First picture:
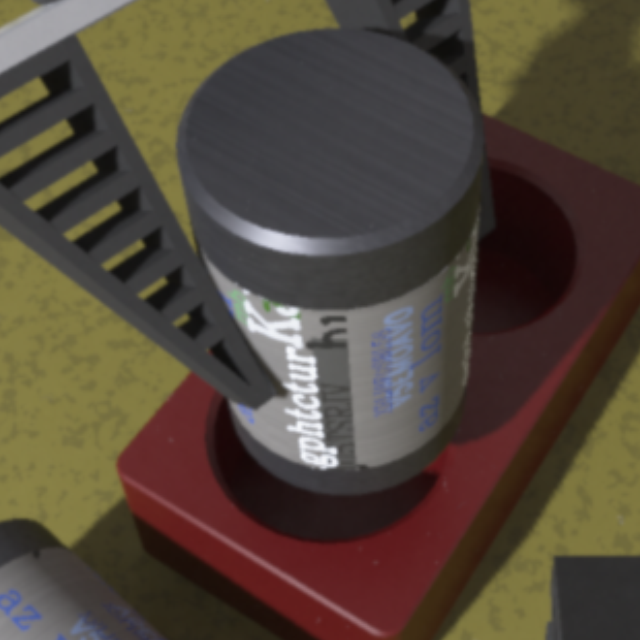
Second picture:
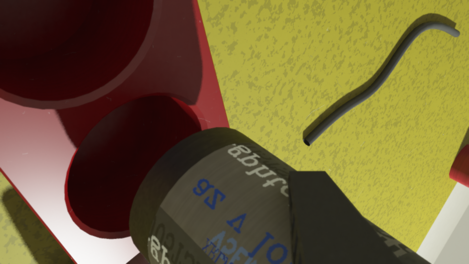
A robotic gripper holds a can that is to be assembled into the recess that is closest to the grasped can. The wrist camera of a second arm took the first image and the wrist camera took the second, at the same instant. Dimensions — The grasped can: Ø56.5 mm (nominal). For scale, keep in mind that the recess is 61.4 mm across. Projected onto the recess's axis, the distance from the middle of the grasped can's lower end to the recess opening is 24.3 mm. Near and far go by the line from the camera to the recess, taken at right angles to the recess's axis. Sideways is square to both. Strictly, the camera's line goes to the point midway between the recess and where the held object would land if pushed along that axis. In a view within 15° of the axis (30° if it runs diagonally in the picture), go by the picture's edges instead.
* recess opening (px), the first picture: (332, 425)
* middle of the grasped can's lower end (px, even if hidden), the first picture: (348, 392)
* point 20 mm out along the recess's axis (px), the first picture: (330, 385)
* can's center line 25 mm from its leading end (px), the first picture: (344, 334)
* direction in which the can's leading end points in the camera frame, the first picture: [-0.01, 0.60, 0.80]
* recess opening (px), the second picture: (144, 169)
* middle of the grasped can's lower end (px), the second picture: (194, 192)
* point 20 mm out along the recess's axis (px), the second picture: (173, 195)
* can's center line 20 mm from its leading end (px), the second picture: (229, 223)
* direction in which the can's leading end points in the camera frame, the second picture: [-0.64, -0.45, 0.62]
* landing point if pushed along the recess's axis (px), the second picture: (158, 162)
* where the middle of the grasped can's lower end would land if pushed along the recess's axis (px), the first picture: (349, 441)
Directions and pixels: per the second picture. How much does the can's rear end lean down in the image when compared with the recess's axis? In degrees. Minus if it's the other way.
+1.6
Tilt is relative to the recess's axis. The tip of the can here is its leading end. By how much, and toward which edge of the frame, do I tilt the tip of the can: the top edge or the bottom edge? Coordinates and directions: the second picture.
1.6° toward the bottom edge
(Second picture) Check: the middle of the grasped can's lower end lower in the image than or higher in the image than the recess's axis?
higher
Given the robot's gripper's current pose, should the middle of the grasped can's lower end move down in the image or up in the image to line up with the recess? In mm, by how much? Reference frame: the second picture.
5.6 mm down
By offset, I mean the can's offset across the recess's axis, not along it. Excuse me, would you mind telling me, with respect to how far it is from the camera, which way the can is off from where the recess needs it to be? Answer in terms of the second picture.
Too far from the camera
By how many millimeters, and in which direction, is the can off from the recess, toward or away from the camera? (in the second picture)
3.2 mm away from the camera
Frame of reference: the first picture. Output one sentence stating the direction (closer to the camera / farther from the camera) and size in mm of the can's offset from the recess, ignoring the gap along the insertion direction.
The can is 4.8 mm closer to the camera.
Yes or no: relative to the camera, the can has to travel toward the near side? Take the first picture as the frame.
No
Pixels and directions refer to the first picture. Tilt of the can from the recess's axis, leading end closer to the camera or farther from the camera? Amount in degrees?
0.6 deg closer
